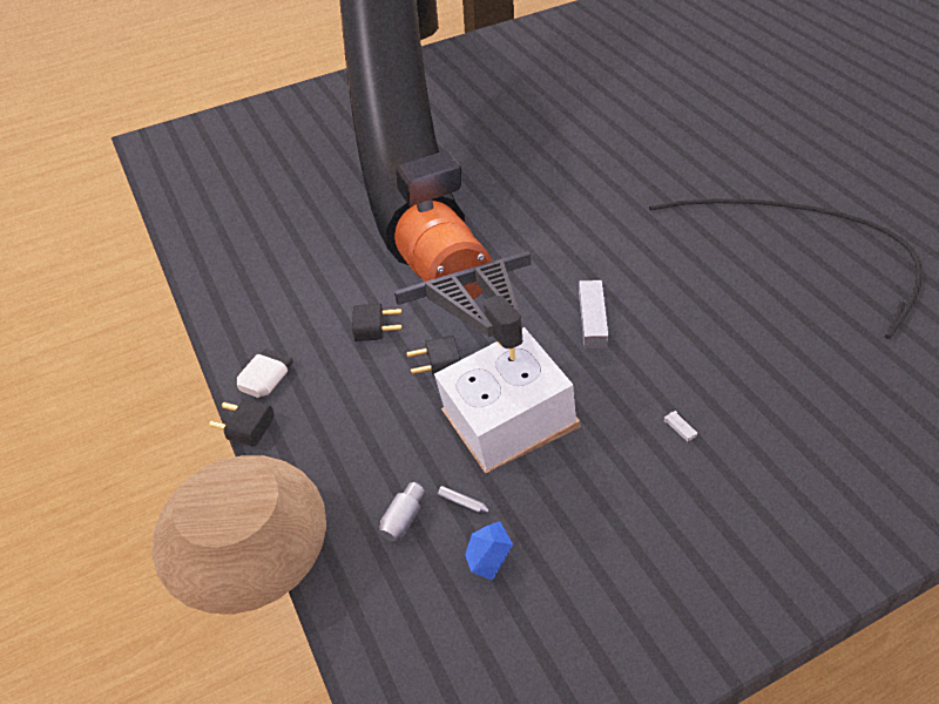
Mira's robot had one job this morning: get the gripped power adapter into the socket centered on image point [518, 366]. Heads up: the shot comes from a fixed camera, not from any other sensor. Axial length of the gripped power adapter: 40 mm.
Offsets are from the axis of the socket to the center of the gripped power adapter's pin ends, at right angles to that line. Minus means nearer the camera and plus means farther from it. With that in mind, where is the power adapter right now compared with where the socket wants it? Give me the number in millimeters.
+15.6 mm
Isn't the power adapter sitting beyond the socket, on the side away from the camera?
Yes
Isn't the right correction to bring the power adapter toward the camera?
Yes
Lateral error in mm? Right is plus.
-6.3 mm
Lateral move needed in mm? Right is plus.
6.3 mm
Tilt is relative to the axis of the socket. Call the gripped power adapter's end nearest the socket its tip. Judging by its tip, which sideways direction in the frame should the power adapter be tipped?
Right
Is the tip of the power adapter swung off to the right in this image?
No.
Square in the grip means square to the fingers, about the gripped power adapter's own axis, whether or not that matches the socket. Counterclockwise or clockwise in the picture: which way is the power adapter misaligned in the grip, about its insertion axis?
counterclockwise
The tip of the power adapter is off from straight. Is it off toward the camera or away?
toward
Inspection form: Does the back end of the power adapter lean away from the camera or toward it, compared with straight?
The back end leans 7° away from the camera.
